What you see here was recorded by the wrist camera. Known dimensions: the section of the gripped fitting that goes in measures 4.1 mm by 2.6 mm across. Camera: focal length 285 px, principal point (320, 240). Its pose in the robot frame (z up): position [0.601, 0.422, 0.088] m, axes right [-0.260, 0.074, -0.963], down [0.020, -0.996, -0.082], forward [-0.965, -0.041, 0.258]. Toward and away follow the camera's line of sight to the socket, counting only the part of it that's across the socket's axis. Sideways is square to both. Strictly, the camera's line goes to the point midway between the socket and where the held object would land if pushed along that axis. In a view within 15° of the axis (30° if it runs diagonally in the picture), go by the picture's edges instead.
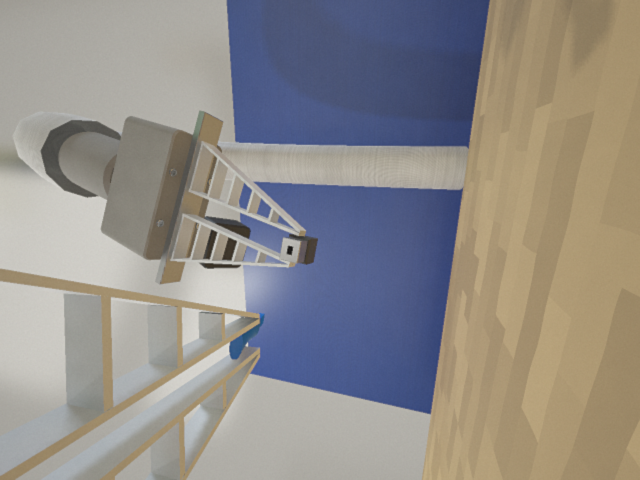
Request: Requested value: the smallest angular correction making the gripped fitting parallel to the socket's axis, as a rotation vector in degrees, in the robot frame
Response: [0, -12, -1]
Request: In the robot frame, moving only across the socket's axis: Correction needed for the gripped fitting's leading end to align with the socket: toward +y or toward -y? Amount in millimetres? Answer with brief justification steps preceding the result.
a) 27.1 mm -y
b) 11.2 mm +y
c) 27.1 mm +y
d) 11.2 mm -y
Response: Move toward the bottom of the picture ≈ -24.7 mm, along [0.01, -0.90, -0.43]
Move away from the viewer ≈ -11.4 mm, along [-0.02, -0.43, 0.90]
y: -24.7 × -0.9 + -11.4 × -0.43 = 27.1 mm
Answer: c
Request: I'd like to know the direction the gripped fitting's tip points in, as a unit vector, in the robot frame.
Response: [-0.98, -0.01, 0.20]
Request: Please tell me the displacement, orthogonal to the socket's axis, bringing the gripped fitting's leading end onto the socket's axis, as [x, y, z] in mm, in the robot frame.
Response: [0.0, 27.2, 0.3]
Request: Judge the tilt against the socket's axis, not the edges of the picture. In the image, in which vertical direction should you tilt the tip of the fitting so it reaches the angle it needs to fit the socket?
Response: Down
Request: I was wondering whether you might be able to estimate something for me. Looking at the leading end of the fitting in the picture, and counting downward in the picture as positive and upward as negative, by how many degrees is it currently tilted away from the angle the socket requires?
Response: -5°
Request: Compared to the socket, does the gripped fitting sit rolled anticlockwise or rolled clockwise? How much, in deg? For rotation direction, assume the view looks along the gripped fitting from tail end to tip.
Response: Can't tell exactly from this view: somewhere between 18° clockwise and 13° anticlockwise. I'd look again from closer, or from another side.
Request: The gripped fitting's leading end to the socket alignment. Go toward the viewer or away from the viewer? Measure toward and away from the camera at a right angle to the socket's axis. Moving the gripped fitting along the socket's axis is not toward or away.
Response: Toward
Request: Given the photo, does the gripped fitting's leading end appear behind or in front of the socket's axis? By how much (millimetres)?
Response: Behind, 11.4 mm
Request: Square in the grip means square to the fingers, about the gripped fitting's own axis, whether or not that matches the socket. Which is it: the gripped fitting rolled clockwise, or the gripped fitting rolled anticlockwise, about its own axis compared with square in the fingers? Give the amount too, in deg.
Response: Can't tell exactly from this view: somewhere between 25° clockwise and 7° anticlockwise. I'd look again from closer, or from another side.
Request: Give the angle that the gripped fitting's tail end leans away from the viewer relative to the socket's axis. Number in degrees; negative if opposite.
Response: -12
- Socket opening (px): (289, 250)
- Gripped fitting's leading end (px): (261, 317)
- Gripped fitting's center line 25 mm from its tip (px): (241, 339)
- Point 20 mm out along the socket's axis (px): (272, 252)
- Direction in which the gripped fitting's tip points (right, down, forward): [0.07, -0.02, 1.00]
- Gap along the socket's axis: 27.4 mm
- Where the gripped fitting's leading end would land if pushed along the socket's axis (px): (286, 302)
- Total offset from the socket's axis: 27.2 mm
